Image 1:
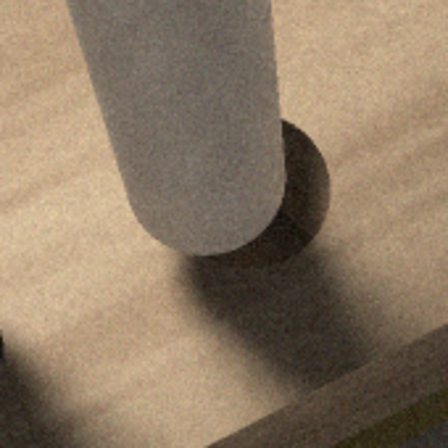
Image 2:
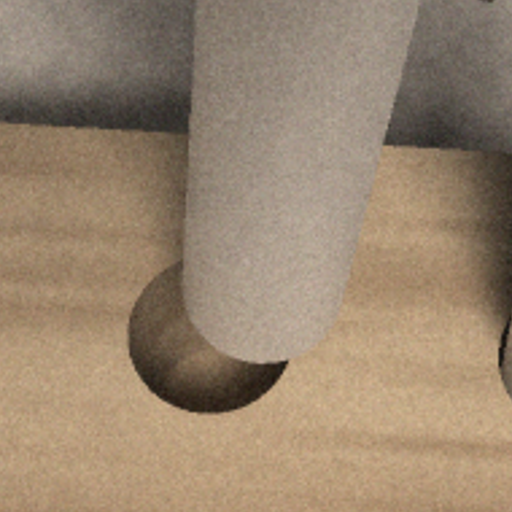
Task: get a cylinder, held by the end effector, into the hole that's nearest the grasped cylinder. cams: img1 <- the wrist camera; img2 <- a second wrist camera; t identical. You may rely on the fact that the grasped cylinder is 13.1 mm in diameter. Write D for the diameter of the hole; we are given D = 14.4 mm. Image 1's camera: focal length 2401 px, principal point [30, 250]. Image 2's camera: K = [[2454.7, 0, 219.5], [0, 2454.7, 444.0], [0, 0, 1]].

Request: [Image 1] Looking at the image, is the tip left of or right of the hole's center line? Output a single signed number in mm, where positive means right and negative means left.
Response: -3.7
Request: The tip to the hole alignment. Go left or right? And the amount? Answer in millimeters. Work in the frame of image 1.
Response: right, 3.7 mm
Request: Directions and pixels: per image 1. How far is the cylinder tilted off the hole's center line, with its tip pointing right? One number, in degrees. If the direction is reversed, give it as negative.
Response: +4
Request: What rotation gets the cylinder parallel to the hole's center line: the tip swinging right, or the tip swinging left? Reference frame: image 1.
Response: left
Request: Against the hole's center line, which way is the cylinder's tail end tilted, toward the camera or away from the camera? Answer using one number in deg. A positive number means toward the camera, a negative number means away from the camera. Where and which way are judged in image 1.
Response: +1
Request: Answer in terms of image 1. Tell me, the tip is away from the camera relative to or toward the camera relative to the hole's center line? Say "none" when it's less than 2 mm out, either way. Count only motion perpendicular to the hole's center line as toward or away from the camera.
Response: toward
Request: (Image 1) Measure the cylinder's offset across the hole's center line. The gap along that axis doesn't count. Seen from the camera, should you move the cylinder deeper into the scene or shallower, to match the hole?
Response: Deeper
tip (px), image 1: [205, 177]
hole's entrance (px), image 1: [248, 189]
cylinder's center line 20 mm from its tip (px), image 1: [189, 100]
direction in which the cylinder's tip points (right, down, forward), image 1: [0.13, 0.26, 0.96]
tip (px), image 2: [262, 285]
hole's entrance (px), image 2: [210, 334]
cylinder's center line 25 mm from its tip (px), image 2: [279, 176]
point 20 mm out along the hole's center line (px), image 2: [198, 252]
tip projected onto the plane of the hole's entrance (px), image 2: [266, 332]
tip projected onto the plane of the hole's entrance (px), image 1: [202, 218]
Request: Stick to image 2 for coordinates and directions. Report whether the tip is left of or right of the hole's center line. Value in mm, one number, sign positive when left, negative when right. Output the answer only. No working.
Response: -4.8
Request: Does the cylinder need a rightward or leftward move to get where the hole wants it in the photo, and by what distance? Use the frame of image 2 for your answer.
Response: Leftward, 4.8 mm
